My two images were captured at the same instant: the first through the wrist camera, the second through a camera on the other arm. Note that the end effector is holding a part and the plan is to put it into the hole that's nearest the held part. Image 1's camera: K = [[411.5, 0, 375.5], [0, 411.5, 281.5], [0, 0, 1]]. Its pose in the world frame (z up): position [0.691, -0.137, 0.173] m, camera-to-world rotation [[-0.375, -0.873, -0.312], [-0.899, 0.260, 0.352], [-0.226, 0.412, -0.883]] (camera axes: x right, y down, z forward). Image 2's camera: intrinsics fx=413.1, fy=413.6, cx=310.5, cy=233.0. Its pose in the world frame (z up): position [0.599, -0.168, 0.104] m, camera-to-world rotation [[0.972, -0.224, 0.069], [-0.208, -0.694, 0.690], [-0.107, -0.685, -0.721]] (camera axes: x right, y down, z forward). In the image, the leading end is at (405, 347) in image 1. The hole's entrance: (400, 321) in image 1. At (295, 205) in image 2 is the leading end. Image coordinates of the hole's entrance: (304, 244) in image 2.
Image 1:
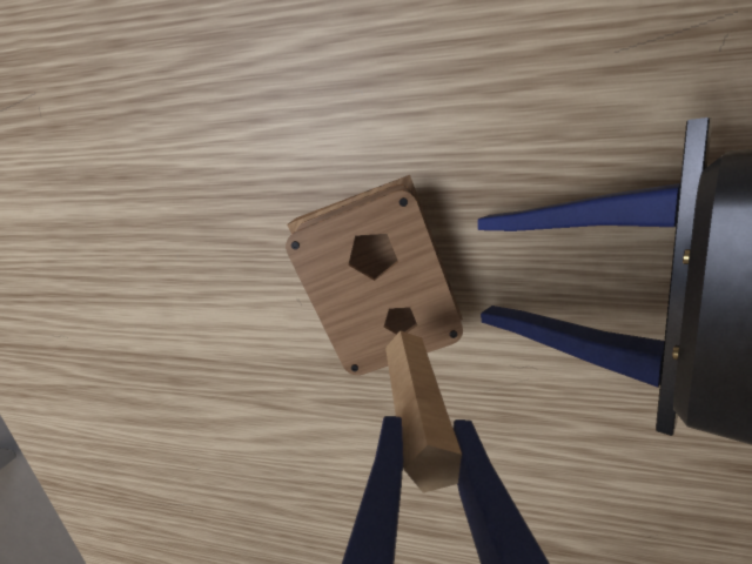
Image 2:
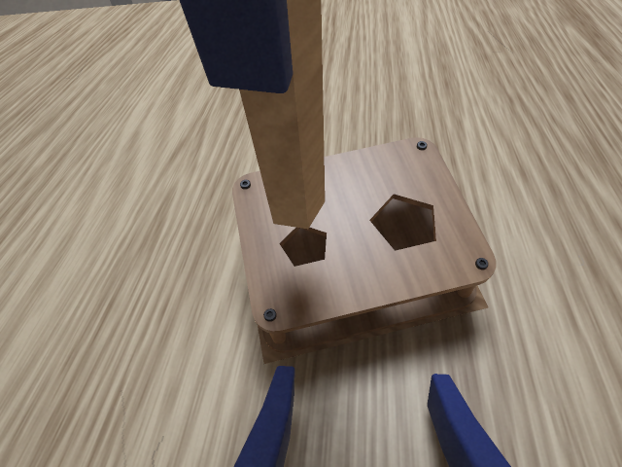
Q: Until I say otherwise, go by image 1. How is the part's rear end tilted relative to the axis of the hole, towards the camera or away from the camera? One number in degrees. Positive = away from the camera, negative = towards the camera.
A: -1

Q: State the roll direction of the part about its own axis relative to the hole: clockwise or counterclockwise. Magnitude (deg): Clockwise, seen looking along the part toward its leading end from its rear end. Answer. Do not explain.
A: clockwise, 24°

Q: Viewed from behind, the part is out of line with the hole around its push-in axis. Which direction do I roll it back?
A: Counterclockwise

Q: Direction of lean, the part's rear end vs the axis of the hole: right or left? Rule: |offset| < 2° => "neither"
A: right

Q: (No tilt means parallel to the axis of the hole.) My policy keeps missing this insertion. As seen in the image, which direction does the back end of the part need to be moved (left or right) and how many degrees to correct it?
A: Left, 4 degrees

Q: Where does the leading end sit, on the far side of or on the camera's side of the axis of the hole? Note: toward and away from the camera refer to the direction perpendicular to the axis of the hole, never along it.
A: far side

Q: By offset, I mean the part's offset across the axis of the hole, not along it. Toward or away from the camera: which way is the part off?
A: Away from the camera
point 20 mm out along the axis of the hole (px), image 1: (401, 340)
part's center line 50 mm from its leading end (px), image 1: (423, 420)
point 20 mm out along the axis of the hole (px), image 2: (300, 212)
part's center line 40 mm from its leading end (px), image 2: (281, 105)
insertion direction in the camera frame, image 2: [0.06, 0.52, 0.85]
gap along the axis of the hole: 25.4 mm
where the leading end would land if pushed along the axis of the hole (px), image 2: (302, 248)
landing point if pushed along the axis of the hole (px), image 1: (403, 322)
